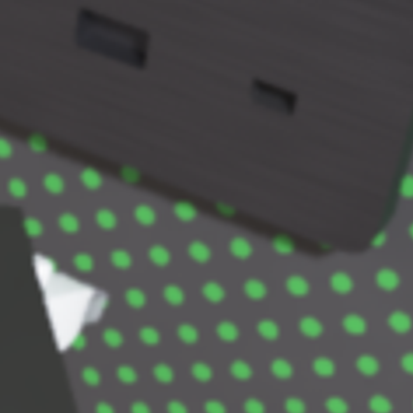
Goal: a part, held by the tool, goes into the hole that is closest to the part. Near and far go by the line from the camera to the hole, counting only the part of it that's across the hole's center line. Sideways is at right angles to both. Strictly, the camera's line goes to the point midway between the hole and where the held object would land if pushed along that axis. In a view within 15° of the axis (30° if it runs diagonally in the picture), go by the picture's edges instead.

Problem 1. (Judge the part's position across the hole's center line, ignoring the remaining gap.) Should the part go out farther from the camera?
Yes
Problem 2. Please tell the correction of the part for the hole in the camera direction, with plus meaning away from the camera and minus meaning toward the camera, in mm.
+3 mm
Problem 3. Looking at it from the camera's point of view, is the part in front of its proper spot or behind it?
front
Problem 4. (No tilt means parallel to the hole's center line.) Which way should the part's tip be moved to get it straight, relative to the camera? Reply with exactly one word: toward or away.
toward
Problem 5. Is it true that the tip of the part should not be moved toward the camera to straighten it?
No
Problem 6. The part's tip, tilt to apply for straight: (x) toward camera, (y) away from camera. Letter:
x
